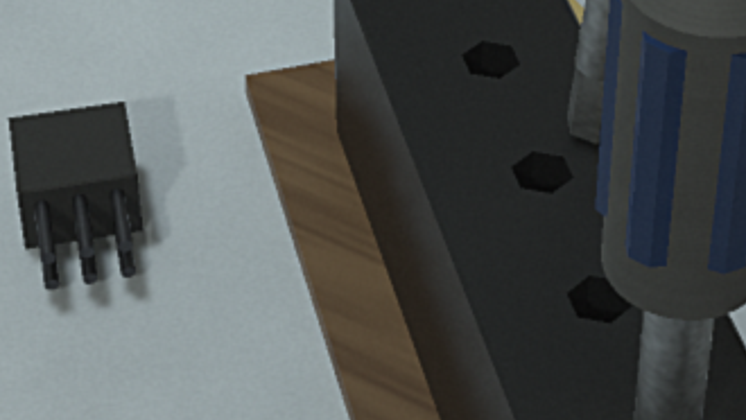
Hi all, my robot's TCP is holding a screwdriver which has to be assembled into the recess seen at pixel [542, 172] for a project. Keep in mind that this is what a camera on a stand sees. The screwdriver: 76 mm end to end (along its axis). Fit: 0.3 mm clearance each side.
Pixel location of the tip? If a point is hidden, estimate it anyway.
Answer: (592, 128)
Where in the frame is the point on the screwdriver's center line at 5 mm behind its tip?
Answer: (598, 96)
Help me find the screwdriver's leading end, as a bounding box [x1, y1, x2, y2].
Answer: [570, 113, 615, 143]
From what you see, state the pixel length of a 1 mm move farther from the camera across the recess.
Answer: 5.6
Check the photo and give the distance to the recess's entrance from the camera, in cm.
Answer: 27.6 cm
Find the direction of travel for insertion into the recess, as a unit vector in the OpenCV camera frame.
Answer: [-0.05, 0.80, 0.60]
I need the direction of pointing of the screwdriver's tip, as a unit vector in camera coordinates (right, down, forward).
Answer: [-0.15, 0.84, 0.53]
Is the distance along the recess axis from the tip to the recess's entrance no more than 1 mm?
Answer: yes
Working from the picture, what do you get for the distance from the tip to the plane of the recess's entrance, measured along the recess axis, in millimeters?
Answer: 0.5 mm
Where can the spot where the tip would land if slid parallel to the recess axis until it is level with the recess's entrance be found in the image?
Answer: (592, 131)
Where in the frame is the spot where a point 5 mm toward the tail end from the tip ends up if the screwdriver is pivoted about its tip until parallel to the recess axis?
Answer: (594, 98)
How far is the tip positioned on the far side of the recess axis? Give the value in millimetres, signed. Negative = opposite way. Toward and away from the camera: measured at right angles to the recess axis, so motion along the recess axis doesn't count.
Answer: 7.9
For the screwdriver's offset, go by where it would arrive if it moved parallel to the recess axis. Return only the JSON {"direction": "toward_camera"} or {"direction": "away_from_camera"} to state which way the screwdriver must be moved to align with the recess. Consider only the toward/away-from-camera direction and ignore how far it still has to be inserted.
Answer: {"direction": "toward_camera"}
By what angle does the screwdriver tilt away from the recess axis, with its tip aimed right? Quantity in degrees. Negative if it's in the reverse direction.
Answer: -5
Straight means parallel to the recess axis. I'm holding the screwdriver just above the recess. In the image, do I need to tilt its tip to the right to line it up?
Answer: Yes
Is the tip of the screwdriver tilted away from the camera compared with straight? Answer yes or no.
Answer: no
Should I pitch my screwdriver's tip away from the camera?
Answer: Yes.
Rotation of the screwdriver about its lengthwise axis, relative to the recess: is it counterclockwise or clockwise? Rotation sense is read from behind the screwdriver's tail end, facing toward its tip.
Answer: clockwise
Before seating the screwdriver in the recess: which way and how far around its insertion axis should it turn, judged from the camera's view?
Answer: counterclockwise 12°
